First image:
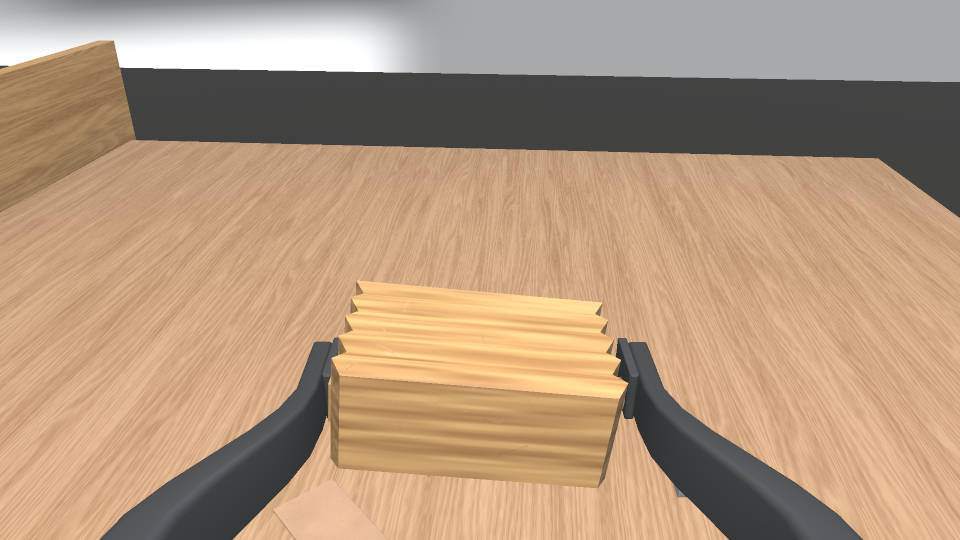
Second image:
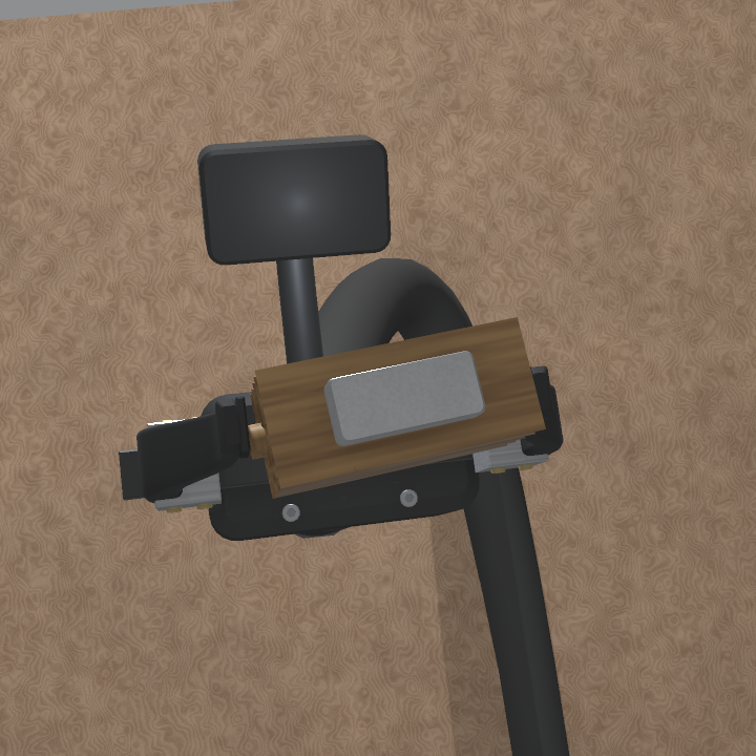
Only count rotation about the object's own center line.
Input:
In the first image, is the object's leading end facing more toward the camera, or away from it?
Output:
Away

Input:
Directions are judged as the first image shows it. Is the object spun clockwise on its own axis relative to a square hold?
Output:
Yes

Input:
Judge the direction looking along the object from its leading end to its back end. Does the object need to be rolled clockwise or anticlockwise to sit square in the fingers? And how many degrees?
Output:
Clockwise, 6°

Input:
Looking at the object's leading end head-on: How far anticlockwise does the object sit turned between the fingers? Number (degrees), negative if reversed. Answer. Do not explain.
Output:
6
